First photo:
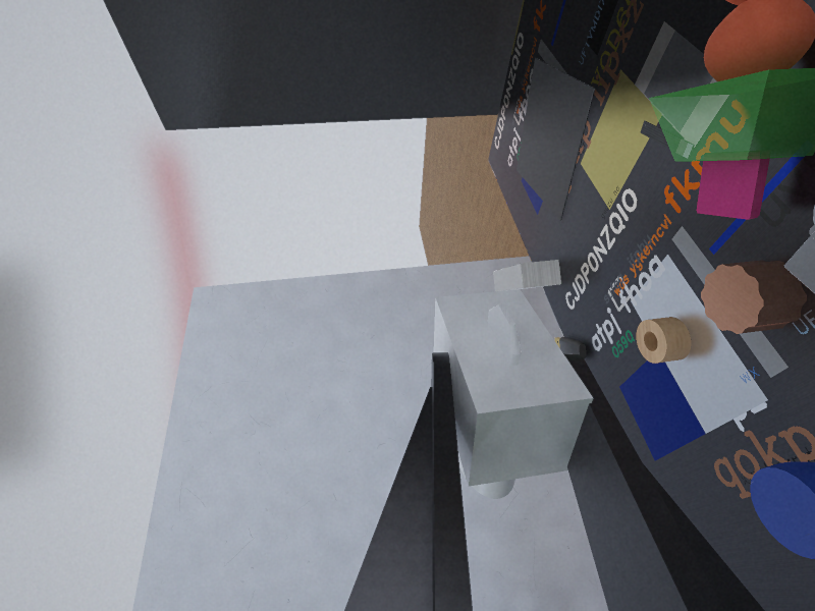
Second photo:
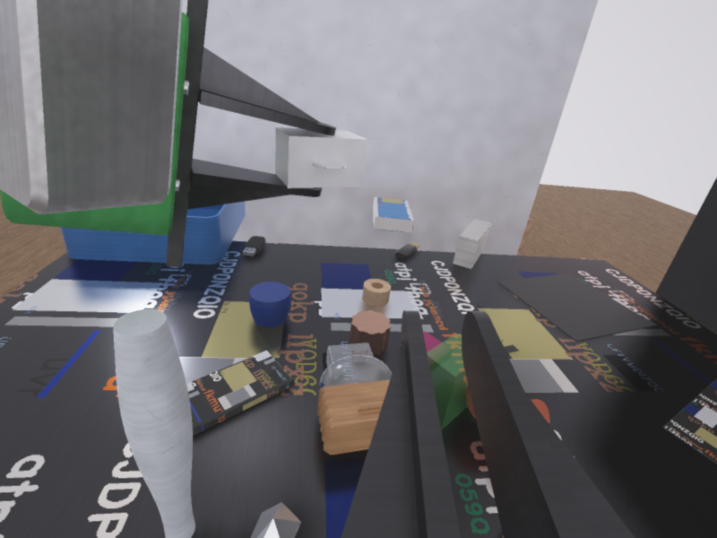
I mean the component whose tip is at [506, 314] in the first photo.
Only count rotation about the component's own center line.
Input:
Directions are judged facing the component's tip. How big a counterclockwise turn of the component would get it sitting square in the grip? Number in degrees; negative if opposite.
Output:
-10
